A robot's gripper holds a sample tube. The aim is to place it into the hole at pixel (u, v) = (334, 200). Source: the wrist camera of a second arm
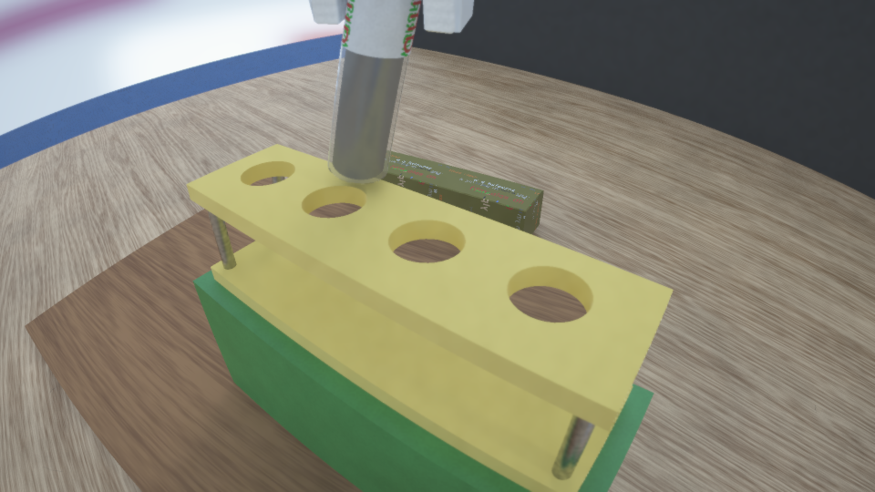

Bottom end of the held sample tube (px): (357, 169)
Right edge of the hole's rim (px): (366, 197)
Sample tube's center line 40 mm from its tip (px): (377, 37)
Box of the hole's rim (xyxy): [301, 185, 366, 217]
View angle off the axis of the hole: 62 degrees
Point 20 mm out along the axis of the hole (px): (326, 133)
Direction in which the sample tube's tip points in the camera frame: [-0.21, 0.75, 0.63]
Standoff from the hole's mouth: 4 mm
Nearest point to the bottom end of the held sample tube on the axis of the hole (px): (332, 187)
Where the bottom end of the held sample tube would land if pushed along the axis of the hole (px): (358, 181)

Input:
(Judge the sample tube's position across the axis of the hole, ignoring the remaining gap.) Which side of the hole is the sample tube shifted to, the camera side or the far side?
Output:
The far side, 10 mm.

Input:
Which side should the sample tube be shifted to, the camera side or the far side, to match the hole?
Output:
The camera side, 10 mm.

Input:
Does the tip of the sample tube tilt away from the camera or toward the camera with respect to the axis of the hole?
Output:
Away

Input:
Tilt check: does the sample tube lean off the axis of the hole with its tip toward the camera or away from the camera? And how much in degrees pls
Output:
Away, 8 degrees

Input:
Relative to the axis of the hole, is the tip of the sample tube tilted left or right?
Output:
Left

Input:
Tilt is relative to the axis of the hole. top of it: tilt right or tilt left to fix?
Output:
left
